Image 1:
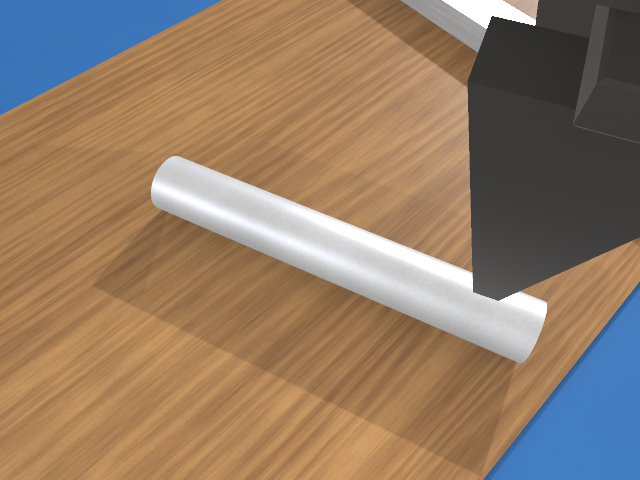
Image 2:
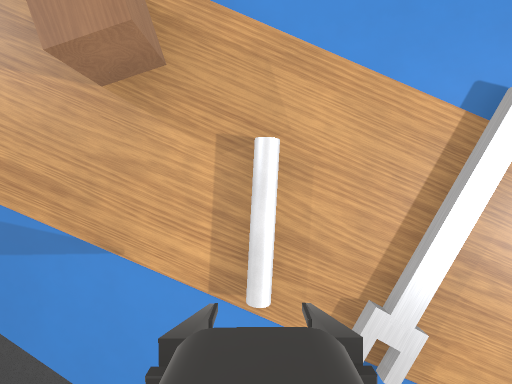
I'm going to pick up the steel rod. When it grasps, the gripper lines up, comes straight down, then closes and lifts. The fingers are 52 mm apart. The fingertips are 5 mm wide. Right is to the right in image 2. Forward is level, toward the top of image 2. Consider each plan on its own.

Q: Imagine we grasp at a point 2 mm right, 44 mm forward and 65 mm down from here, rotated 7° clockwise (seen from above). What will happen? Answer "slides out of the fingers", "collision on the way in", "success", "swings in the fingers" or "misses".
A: success

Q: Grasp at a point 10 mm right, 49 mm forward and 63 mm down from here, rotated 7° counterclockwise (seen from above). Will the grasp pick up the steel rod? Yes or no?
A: Yes

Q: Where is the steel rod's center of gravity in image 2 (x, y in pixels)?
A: (262, 221)
